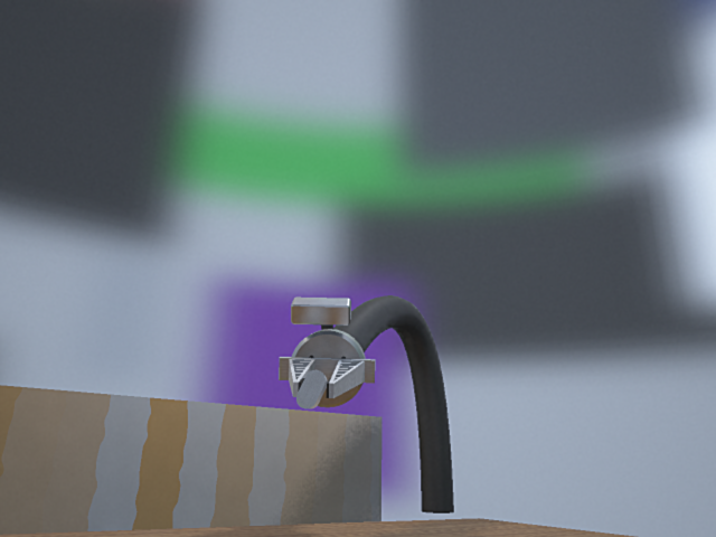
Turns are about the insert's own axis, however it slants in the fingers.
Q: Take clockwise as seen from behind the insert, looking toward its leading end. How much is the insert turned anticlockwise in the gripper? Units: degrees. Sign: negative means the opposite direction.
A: 24.0
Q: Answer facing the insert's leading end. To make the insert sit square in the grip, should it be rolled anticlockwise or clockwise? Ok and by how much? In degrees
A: 24.0° anticlockwise
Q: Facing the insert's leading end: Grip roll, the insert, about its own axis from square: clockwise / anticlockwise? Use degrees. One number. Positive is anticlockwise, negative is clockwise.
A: -24.0
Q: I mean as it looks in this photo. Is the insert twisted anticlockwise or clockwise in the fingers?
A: Clockwise
